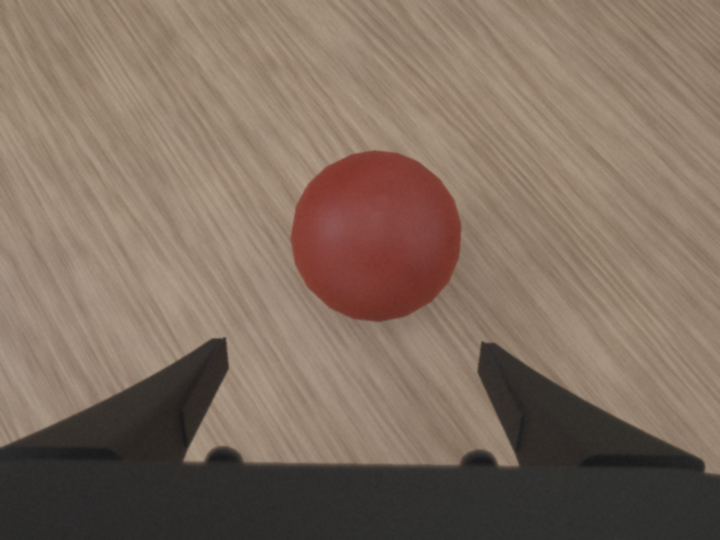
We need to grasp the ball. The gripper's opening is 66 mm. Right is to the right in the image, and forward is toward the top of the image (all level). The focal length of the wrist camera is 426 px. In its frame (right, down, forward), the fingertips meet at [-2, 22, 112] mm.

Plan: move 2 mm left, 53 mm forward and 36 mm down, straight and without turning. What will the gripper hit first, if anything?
The ball
